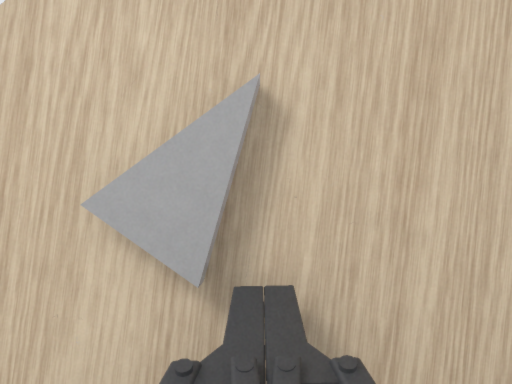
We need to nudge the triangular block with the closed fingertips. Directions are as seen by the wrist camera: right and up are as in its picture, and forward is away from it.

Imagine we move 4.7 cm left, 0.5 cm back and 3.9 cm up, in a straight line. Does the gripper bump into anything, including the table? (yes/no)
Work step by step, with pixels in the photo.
Path of the gripper's tip: (264, 308) to (114, 187)
Height above the table: 0.5 cm to 1.3 cm
After 1.2 cm, a finger hits the triangular block at (202, 268).
Answer: yes
